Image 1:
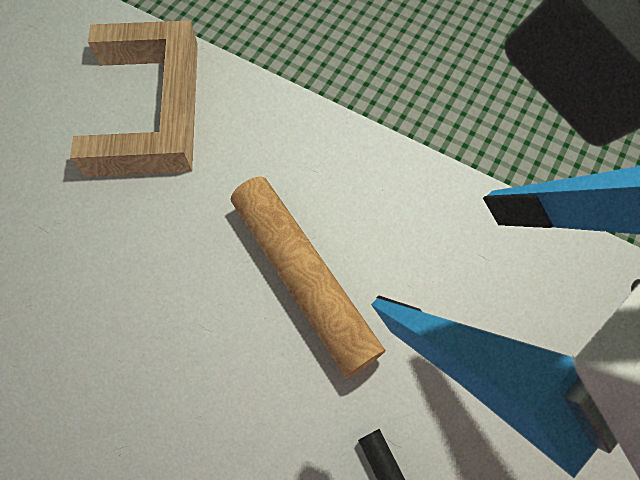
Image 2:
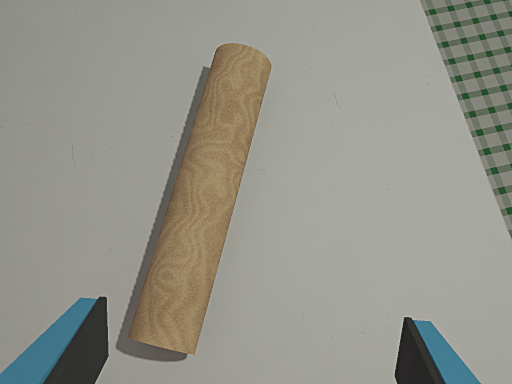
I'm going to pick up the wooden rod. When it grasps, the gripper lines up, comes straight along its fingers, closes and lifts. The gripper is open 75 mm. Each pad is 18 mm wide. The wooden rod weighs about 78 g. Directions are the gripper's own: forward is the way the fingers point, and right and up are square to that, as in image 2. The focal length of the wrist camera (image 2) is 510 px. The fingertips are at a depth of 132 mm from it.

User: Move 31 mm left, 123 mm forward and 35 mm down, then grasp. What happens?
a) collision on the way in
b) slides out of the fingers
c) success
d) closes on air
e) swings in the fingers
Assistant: c
